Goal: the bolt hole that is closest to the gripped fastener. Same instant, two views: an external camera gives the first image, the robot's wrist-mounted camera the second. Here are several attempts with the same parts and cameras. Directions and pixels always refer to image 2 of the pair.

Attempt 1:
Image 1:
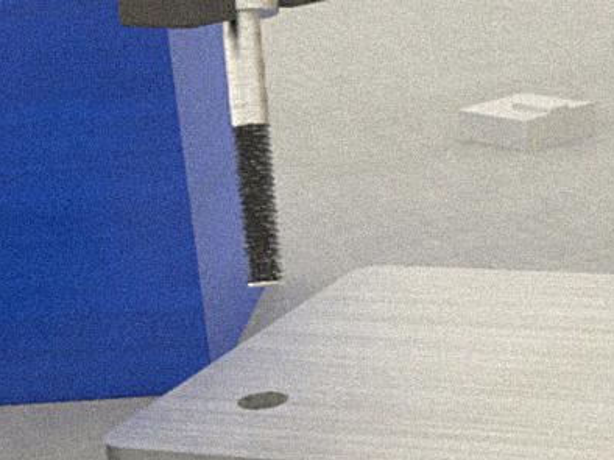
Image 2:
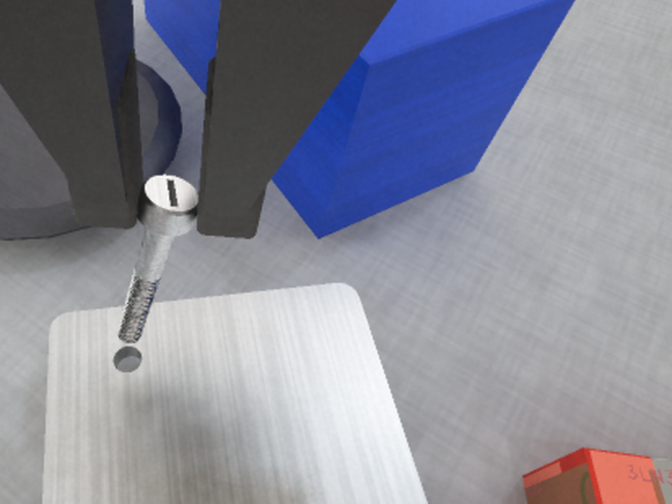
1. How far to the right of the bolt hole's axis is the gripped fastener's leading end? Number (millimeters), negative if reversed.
1.6
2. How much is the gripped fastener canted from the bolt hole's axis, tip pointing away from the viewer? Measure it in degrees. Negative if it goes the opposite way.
-5
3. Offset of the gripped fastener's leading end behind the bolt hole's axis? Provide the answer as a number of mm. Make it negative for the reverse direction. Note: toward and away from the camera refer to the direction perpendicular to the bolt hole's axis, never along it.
-1.6
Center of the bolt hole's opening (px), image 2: [127, 359]
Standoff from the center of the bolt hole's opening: 14.3 mm

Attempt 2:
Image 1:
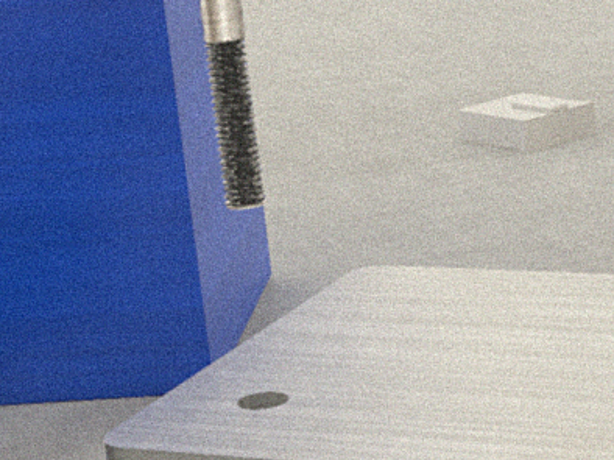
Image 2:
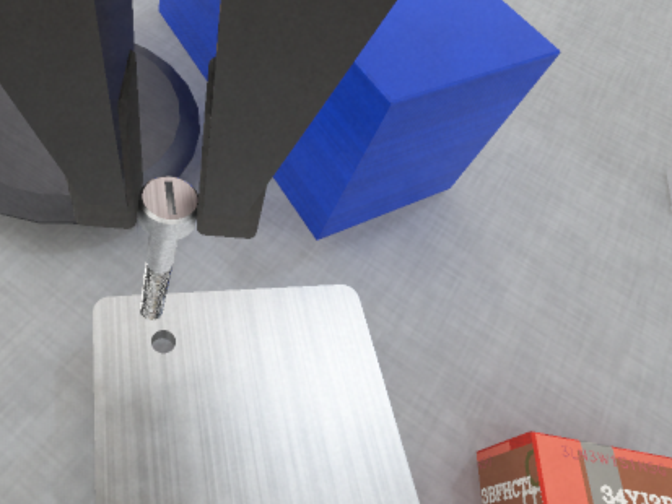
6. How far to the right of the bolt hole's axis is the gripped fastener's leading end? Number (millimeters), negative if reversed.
-3.6
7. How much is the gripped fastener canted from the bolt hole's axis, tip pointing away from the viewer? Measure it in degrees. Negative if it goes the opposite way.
-2
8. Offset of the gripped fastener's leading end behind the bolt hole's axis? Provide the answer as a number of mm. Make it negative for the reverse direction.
-4.2
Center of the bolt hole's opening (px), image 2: [163, 341]
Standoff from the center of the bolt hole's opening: 26.0 mm

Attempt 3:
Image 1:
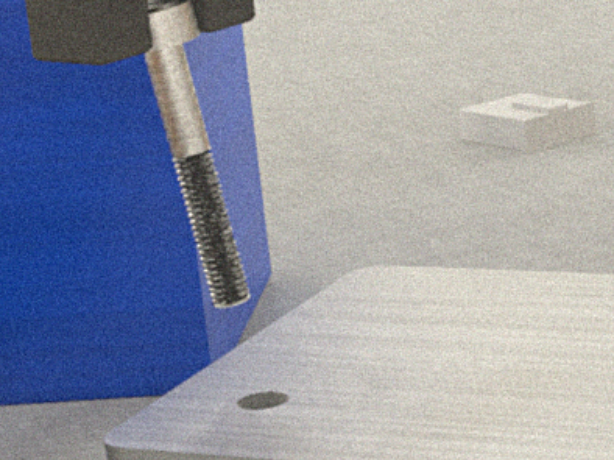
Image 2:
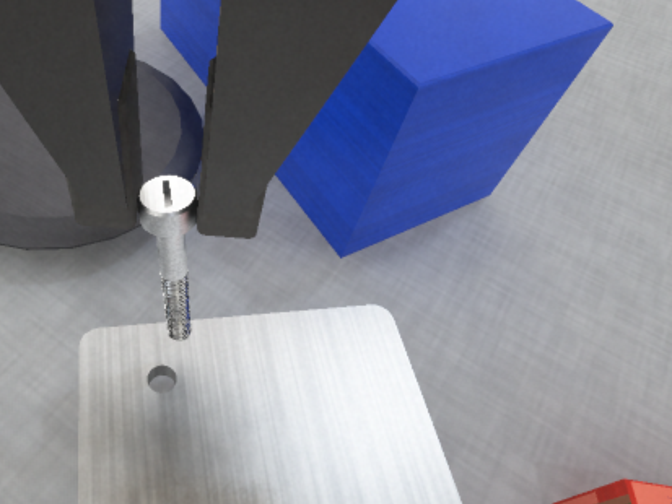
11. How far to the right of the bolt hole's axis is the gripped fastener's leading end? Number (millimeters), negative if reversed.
3.6
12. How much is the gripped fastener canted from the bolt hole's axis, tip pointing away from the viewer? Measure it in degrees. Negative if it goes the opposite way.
-7
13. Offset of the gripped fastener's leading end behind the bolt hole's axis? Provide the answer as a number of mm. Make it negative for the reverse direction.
5.5
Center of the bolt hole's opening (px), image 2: [162, 378]
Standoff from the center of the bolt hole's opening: 11.3 mm
